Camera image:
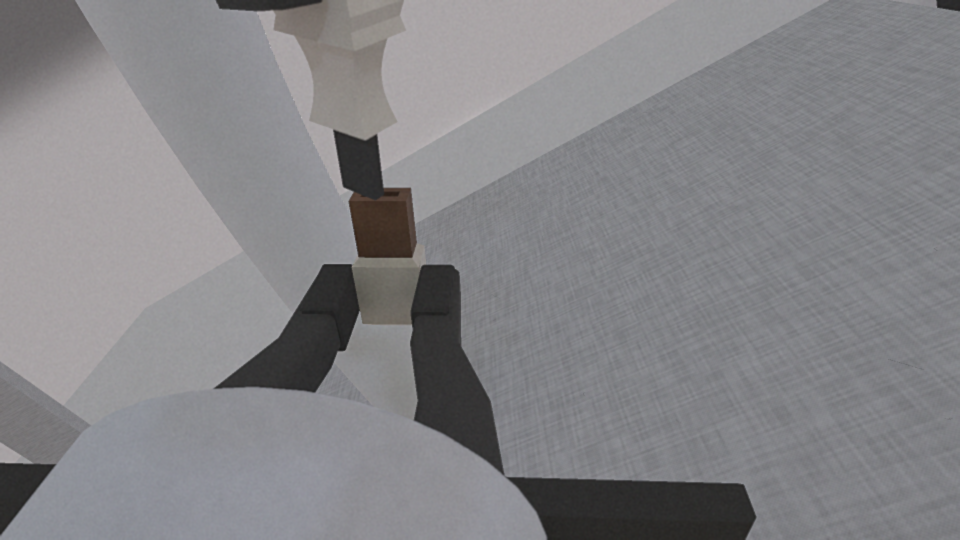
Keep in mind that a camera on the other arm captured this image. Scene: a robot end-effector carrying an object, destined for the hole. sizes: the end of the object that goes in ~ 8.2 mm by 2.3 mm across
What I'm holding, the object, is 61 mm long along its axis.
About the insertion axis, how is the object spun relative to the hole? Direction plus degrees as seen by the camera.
CW 30°
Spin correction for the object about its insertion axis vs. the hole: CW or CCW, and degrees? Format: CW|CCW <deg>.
CCW 30
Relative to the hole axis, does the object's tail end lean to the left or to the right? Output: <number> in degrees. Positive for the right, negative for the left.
1
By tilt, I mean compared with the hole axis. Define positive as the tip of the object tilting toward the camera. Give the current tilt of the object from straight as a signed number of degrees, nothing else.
-7
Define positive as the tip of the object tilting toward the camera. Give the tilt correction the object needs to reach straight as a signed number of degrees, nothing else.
7
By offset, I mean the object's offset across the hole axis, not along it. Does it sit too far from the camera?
No.
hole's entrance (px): [380, 194]
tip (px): [363, 191]
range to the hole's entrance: 12.6 cm
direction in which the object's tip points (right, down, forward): [-0.02, 0.76, 0.64]
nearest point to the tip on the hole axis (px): [374, 152]
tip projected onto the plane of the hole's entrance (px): [370, 238]
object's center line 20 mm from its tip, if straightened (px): [345, 81]
